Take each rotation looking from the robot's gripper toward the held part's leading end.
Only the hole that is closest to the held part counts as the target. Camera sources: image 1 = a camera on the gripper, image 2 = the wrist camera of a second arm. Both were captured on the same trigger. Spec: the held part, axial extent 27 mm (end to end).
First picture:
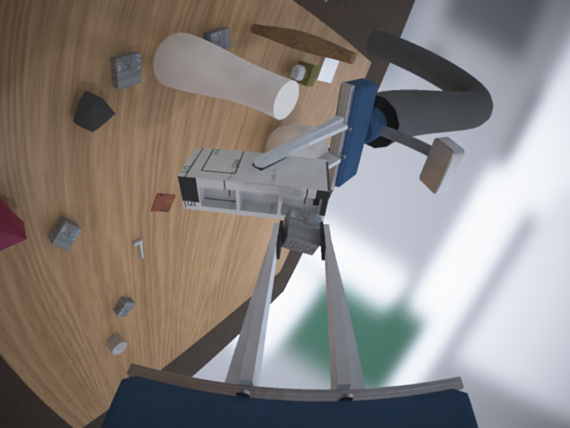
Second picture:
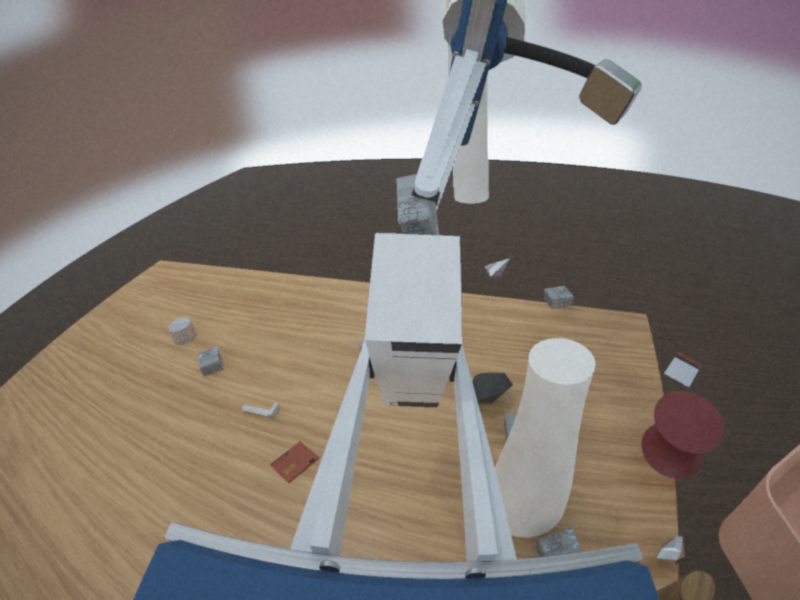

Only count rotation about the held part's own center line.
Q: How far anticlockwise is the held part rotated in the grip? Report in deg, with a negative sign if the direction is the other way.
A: -21
